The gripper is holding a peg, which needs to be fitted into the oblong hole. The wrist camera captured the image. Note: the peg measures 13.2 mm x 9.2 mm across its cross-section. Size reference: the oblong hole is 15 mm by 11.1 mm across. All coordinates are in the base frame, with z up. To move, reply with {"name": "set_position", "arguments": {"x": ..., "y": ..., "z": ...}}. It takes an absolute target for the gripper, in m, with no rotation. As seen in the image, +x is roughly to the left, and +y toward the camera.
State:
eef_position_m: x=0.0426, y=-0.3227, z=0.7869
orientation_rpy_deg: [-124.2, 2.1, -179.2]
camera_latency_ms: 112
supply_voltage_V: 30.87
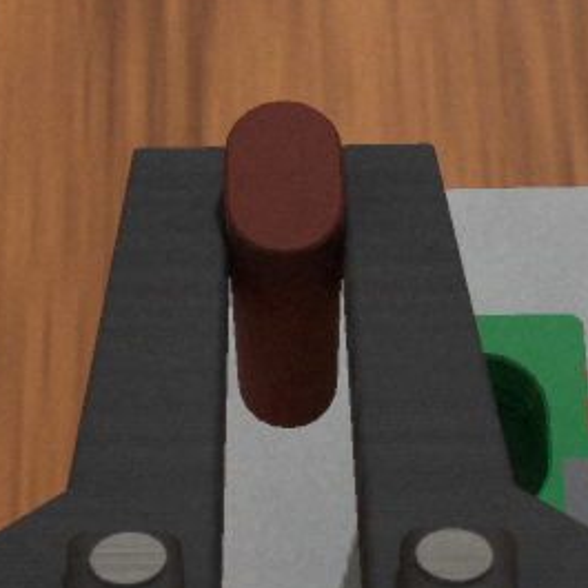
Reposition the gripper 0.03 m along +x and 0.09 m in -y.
{"name": "set_position", "arguments": {"x": 0.0726, "y": -0.4127, "z": 0.7869}}
